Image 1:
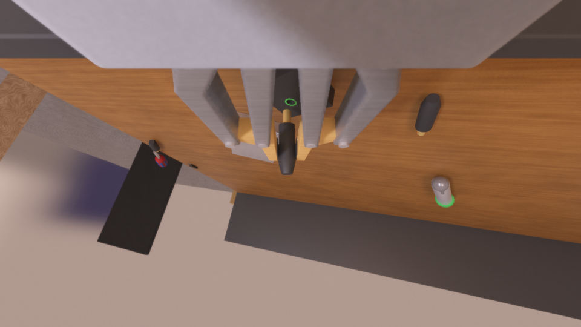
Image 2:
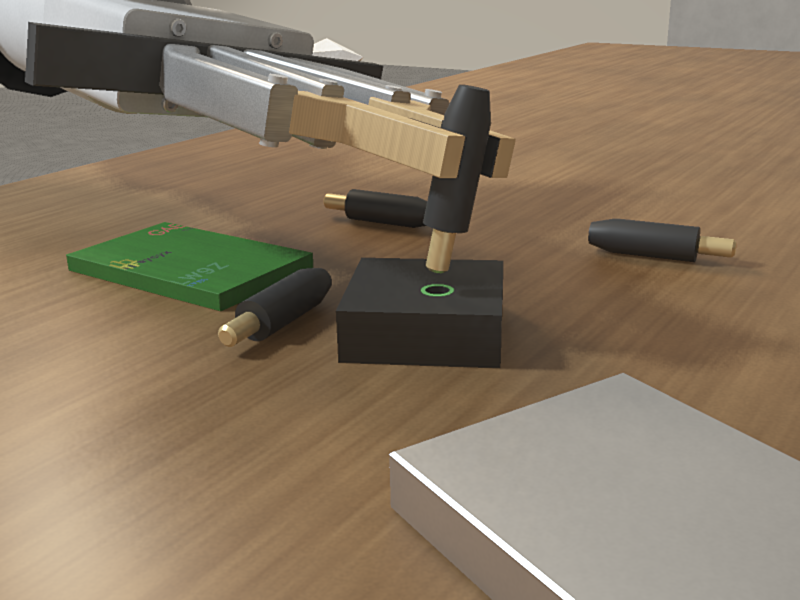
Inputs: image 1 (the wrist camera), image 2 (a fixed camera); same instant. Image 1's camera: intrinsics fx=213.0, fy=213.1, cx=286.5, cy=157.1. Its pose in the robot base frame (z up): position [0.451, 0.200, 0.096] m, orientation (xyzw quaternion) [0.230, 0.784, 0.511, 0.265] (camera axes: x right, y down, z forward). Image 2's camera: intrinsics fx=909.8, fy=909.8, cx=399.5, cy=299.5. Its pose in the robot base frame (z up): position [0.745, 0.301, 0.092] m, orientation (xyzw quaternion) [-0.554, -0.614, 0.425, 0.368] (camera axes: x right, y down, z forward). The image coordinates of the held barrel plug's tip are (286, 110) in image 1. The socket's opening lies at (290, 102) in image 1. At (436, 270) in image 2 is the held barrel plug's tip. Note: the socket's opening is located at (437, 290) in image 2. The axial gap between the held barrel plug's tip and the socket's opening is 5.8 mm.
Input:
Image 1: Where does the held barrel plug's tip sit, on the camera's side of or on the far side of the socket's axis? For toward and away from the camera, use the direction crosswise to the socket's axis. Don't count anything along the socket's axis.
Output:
far side

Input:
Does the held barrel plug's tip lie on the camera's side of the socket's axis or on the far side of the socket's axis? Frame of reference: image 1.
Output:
far side

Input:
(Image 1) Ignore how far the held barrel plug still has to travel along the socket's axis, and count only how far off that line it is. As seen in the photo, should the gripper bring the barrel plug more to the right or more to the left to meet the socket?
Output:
It should bring it more to the right.

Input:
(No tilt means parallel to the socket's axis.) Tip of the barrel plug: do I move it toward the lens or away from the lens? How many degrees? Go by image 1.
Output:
Away from the lens, 5°

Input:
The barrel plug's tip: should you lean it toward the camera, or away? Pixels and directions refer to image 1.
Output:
away
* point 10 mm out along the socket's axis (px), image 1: (288, 114)
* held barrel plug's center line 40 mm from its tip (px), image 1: (286, 168)
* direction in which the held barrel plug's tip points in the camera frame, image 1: [0.00, -0.97, 0.25]
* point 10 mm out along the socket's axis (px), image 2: (437, 251)
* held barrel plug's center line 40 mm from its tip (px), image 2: (471, 102)
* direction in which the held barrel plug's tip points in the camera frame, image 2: [-0.18, 0.93, 0.31]
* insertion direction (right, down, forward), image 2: [0.02, 0.93, 0.37]
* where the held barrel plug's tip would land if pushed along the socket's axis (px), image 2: (436, 293)
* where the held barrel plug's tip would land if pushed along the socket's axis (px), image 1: (288, 102)

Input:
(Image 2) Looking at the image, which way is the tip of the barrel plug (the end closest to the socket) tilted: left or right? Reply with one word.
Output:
left
